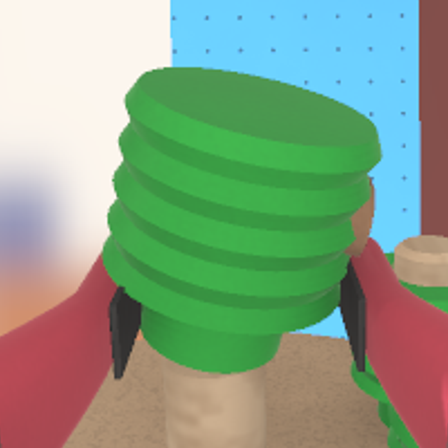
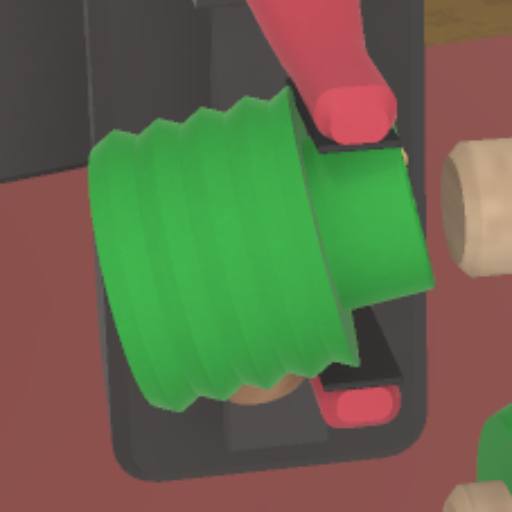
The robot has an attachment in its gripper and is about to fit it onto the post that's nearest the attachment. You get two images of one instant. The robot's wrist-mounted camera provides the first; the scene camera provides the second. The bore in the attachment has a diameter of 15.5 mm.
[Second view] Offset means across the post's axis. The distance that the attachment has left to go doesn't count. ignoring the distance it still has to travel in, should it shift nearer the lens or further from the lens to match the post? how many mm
nearer the lens, 2.9 mm
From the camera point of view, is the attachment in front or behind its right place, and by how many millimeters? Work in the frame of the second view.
Behind, 2.9 mm
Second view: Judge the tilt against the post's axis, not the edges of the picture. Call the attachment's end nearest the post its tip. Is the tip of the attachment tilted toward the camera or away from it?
toward
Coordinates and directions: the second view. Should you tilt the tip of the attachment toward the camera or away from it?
away
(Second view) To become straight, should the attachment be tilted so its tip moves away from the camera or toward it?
It should be tilted so its tip moves away from the camera.
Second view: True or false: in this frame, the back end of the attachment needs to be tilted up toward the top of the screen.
True
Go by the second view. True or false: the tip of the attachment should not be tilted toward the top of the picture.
True
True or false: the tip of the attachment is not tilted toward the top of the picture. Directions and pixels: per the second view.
False
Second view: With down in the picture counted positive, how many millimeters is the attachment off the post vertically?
-1.3 mm
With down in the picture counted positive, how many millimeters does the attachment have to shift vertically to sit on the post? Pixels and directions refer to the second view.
1.3 mm
